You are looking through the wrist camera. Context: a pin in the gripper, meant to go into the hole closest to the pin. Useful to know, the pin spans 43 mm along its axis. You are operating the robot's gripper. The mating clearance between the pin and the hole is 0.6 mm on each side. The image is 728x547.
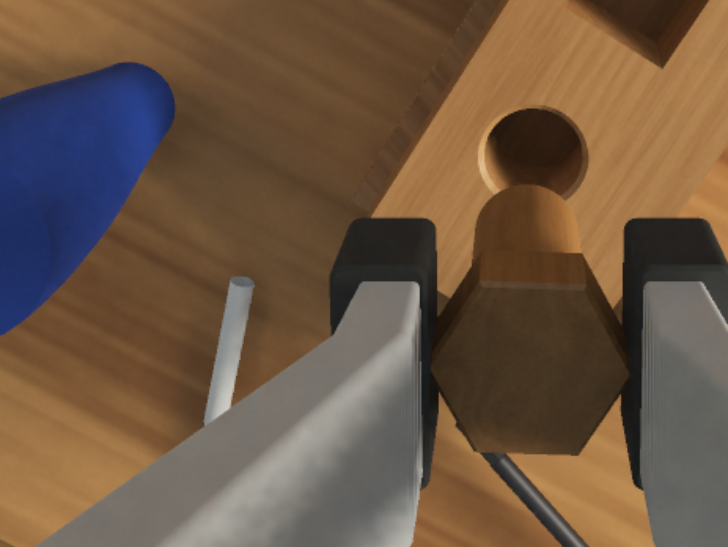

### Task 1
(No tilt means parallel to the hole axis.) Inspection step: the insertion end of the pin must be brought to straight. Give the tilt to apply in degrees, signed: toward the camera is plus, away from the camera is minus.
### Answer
3°
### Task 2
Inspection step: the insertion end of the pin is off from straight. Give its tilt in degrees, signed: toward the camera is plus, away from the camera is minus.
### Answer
-3°
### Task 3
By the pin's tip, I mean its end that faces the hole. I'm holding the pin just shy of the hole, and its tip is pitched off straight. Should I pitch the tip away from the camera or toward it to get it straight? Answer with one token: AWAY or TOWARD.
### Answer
TOWARD
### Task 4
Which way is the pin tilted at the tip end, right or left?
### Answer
Left
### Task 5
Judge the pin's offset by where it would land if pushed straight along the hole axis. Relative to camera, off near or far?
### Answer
Far
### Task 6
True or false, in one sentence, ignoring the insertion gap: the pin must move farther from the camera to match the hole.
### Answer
False, it must not move farther from the camera.
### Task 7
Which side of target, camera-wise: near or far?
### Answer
Far.
